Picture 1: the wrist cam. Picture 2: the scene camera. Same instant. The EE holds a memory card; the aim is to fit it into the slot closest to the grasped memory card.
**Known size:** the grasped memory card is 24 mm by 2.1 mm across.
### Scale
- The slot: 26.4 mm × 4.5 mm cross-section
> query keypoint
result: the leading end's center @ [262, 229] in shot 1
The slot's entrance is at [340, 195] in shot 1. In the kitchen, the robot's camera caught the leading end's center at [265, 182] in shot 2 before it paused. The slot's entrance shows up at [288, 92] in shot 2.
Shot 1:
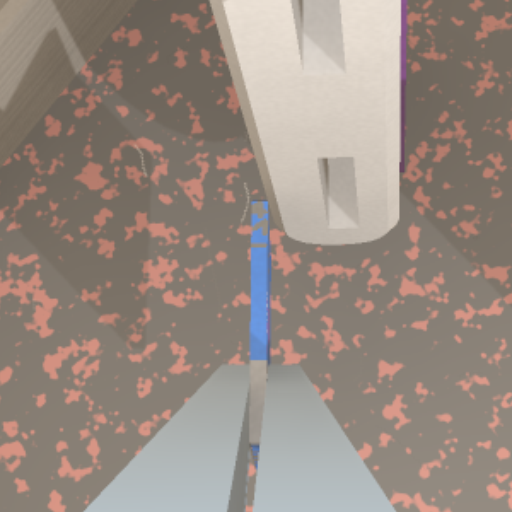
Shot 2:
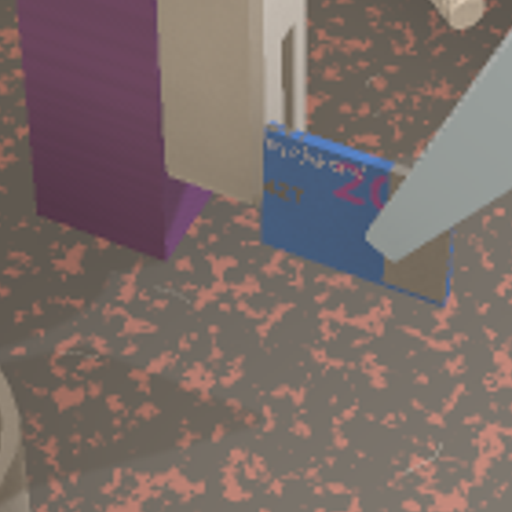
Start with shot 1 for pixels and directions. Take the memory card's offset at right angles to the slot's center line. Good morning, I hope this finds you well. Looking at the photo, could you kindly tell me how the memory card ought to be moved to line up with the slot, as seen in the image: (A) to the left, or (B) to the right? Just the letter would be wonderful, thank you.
B
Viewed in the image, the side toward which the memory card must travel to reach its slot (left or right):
Right
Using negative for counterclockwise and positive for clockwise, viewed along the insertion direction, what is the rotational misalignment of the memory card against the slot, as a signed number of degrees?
+5°
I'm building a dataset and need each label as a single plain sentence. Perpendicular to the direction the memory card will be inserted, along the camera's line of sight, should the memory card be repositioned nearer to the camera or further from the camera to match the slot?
It should be repositioned nearer to the camera.
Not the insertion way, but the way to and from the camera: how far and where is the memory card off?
10.2 mm too far from the camera
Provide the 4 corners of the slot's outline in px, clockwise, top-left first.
[316, 158], [353, 156], [359, 227], [328, 228]
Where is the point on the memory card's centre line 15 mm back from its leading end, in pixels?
[261, 333]
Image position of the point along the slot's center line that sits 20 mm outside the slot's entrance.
[341, 342]
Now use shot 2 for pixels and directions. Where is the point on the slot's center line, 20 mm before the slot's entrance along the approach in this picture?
[403, 129]
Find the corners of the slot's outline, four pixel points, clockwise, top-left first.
[294, 22], [295, 141], [283, 159], [281, 40]
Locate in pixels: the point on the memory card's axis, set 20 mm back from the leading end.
[380, 222]
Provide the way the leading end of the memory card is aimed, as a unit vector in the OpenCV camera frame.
[-0.90, -0.25, 0.35]
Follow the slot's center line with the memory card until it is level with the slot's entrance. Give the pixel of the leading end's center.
[258, 180]
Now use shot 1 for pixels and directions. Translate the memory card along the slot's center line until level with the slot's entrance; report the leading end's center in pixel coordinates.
[262, 221]
